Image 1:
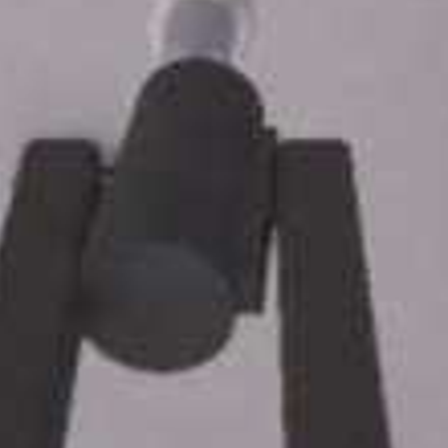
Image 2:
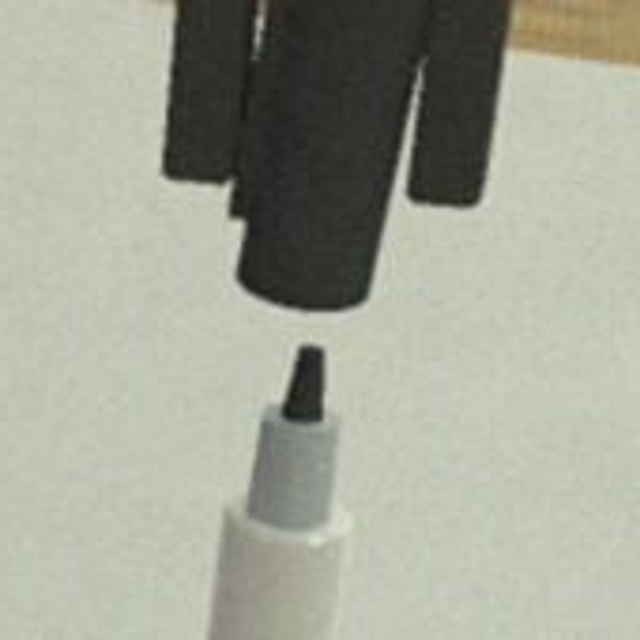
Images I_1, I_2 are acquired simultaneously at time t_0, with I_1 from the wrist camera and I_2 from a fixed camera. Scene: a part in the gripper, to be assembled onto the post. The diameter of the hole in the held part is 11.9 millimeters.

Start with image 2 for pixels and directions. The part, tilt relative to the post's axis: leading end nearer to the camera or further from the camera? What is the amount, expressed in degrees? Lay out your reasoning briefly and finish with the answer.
If it were straight, the part would be seen about 70° from end-on
It's seen about 69° from end-on
Its tail end leans 70 - 69 = 1° nearer to the camera, so its leading end points further from the camera
Final answer: 1° further

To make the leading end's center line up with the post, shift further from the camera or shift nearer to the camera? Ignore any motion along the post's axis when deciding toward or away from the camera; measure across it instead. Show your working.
Image 2: leading end at [301, 286], post at [311, 349]
Image 1: leading end at [200, 113], post at [190, 105]
Let g be the gap along the axis, d the offset away from image 2's camera, and s the offset to the right in image 2
s ≈ -2.2 mm
In image 2 it looks 7.0 mm out along the axis: 0.94 g + 0.35 d = 7.0
In image 1 it looks 0.8 mm out along the axis: 0.53 g + 0.83 d + 0.17 s = 0.8
Solving: g = 9.1 mm, d = -4.4 mm
Final answer: Further

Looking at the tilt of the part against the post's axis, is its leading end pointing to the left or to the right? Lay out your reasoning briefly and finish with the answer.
Leading end at [301, 286]
30 mm back along its center line: [354, 30]
If it were straight, that would be at [338, 25]
The difference has a component of 16.6 px to the right
At about 9.1 px/mm, that's 16.6 / 9.1 = 1.8 mm
Its tail end leans asin(1.8 / 30) = 3° that way, so its leading end points to the left
Final answer: Left
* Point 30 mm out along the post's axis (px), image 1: [173, 250]
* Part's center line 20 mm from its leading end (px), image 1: [178, 207]
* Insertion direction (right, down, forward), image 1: [0.02, -0.48, 0.88]
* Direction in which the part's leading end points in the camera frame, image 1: [0.09, -0.45, 0.89]
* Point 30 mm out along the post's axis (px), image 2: [348, 98]
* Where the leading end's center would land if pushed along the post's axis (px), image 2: [291, 360]
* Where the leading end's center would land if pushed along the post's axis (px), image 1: [204, 75]
